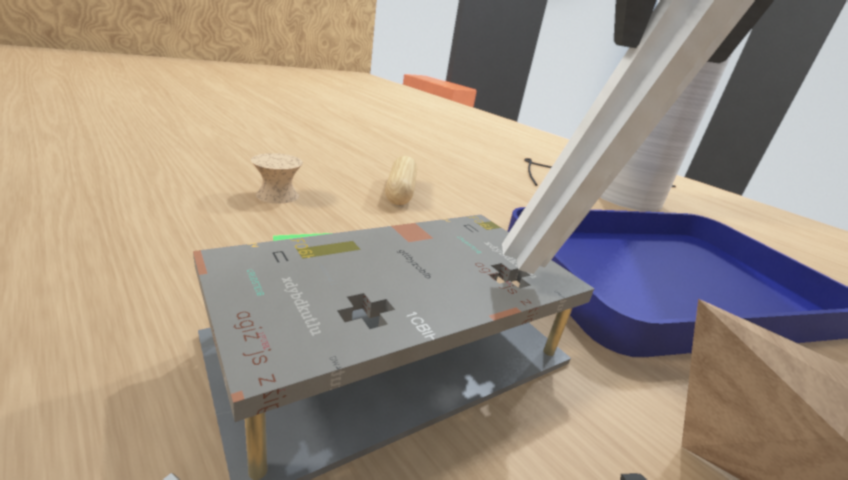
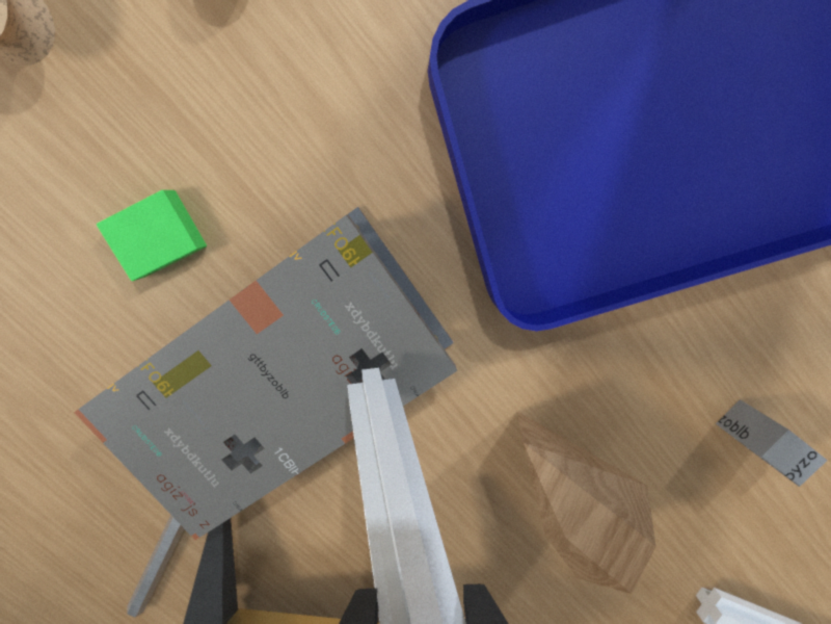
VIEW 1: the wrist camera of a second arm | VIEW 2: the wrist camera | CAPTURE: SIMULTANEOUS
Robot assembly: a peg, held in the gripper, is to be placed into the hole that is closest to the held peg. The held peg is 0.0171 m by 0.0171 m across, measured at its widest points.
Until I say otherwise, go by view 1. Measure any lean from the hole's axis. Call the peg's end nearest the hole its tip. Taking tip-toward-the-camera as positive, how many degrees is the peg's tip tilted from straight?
-10 degrees

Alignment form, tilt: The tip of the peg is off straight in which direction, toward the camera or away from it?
The tip is off straight by 10° away from the camera.

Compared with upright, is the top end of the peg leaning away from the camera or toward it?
toward

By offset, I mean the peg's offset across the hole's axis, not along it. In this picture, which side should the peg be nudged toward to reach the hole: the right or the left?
It should be nudged toward the left.

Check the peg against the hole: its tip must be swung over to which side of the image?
Right

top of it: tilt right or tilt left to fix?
left

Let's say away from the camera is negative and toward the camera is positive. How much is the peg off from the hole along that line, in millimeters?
+2.1 mm

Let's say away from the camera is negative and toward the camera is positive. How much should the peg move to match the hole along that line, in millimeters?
-2.1 mm

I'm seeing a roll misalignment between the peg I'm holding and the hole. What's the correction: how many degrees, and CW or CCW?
33° CCW

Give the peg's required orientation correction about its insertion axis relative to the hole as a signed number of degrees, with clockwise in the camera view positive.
-33°

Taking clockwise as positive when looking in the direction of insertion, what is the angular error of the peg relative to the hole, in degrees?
33°
